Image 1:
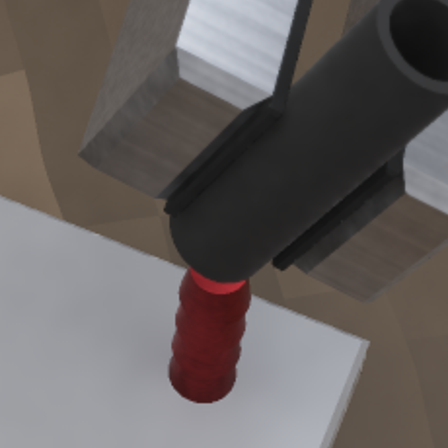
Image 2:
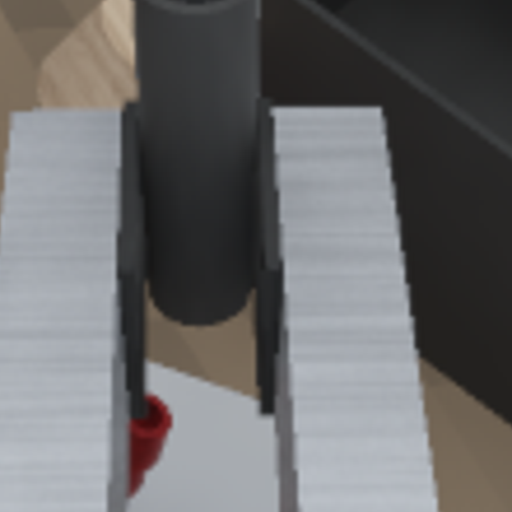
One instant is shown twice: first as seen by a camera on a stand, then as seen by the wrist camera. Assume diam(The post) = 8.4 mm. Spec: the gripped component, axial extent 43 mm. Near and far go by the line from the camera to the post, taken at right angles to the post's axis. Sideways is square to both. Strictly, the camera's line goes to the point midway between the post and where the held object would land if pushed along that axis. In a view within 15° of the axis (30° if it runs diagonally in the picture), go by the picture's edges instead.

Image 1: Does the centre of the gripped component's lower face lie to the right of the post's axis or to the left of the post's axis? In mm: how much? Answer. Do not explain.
Left, 0.8 mm
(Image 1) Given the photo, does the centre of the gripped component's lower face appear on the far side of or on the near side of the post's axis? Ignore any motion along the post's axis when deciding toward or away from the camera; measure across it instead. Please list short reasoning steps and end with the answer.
Image 1: leading end at [216, 234], post at [219, 268]
Image 2: leading end at [200, 288], post at [145, 414]
Let g be the gap along the axis, d the offset away from image 1's camera, and s the offset to the right in image 1
s ≈ -0.8 mm
In image 1 it looks 3.5 mm out along the axis: 0.52 g + 0.86 d = 3.5
In image 2 it looks 14.8 mm out along the axis: 0.65 g - 0.66 d - 0.38 s = 14.8
Solving: g = 16.4 mm, d = -5.8 mm
Answer: Near side
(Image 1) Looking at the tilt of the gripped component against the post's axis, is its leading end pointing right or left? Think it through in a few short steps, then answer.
Leading end at [216, 234]
30 mm back along its center line: [360, 103]
If it were straight, that would be at [243, 66]
The difference has a component of 122.2 px right
At about 10.72 px/mm, that's 122.2 / 10.72 = 11.4 mm
Its top leans asin(11.4 / 30) = 22° that way, so its leading end points left
Answer: Left
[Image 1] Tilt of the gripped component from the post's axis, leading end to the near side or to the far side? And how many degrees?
Far side, 1°
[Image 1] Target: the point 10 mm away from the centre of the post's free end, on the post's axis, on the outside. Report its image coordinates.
[226, 222]
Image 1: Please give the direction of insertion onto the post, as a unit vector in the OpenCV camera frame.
[-0.03, 0.62, 0.78]
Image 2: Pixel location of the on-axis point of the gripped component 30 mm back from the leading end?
[197, 82]
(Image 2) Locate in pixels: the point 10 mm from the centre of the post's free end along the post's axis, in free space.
[176, 364]
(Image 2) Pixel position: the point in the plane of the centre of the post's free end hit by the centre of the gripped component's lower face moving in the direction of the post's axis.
[148, 374]
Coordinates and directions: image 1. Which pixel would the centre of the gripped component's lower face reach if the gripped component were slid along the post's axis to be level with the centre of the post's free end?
[204, 312]
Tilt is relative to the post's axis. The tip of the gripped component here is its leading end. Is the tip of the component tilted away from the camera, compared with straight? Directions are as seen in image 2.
Yes
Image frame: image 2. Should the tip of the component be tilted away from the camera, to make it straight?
No
